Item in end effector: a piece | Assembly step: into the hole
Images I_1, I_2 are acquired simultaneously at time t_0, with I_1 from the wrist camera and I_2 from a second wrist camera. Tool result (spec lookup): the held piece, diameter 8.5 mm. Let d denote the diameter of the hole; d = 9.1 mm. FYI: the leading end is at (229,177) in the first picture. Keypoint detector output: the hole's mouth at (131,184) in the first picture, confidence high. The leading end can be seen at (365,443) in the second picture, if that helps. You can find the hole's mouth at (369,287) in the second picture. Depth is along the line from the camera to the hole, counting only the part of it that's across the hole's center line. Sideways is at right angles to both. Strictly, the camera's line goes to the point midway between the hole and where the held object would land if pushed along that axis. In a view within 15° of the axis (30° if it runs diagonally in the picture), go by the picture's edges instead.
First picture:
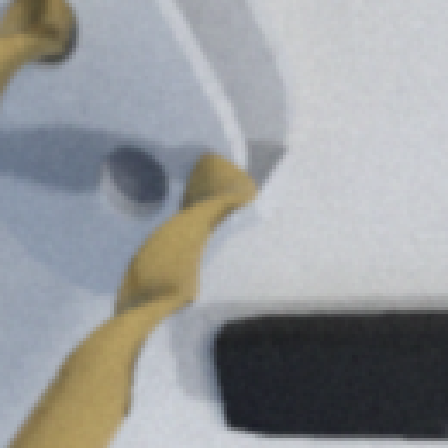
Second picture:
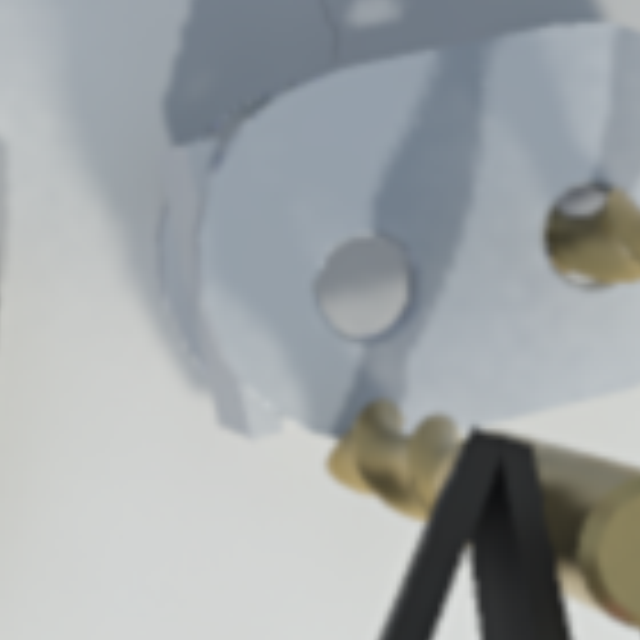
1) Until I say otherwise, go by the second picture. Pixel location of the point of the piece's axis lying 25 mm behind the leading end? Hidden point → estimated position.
(427,466)
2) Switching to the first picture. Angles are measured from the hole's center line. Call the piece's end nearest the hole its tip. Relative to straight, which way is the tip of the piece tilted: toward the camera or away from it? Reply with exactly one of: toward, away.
toward
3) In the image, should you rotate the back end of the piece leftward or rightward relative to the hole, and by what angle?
Leftward, 2°
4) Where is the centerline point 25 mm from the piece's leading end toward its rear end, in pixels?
(156,292)
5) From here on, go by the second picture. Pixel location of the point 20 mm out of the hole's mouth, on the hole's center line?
(431,293)
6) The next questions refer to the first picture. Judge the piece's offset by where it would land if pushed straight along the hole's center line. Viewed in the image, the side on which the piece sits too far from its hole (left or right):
Right
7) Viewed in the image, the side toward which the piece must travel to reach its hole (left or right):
Left
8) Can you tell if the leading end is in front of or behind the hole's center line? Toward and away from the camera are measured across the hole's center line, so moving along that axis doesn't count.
In front
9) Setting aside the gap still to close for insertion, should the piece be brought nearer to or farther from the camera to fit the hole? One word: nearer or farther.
farther
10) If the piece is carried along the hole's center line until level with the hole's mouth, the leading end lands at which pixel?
(234,169)
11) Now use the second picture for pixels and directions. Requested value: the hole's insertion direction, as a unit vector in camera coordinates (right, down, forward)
[-0.32, -0.19, 0.93]
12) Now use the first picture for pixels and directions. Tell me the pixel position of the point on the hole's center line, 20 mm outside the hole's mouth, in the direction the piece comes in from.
(69,262)
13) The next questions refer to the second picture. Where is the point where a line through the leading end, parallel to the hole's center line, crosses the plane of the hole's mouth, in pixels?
(359,441)
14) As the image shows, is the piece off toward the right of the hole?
No
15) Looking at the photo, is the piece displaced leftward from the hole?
Yes
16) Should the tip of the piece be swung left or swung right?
It should be swung left.
